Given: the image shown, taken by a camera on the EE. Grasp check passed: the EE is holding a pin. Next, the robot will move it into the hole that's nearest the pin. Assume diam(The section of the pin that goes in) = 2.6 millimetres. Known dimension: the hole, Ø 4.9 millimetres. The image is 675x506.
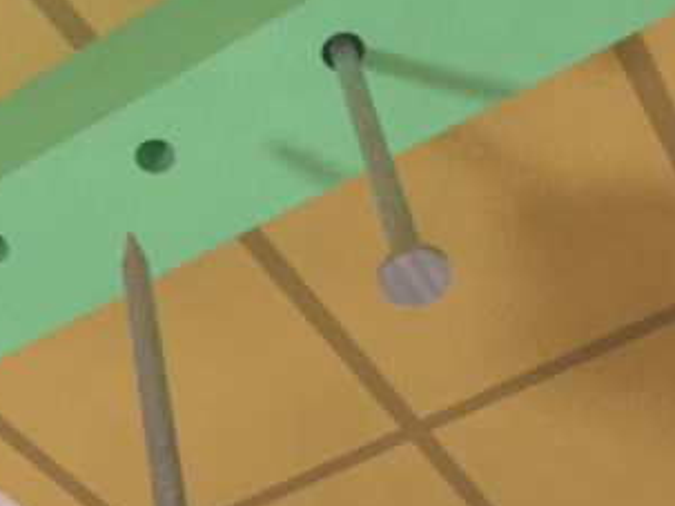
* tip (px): [130, 231]
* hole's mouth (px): [155, 156]
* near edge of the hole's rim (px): [156, 139]
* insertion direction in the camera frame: [-0.01, -0.57, 0.82]
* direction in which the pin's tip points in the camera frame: [-0.15, -0.78, 0.61]
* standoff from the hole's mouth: 2.34 cm
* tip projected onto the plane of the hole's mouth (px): [136, 106]
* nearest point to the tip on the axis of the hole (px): [153, 286]

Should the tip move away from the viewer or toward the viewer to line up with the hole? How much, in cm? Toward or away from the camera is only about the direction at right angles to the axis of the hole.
away, 0.67 cm

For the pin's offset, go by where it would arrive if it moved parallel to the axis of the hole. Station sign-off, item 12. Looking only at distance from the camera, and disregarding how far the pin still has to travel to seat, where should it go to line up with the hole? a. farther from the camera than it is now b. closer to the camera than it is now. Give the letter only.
a

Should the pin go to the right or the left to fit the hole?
It should go to the right.

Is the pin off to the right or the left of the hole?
It's off to the left.

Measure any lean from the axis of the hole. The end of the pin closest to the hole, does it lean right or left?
It leans left.

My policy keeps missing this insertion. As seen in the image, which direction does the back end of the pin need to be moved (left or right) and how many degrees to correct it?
Left, 9 degrees

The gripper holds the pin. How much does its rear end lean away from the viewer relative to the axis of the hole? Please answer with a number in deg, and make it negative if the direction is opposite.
16

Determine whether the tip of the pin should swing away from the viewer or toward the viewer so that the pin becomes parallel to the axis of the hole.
away
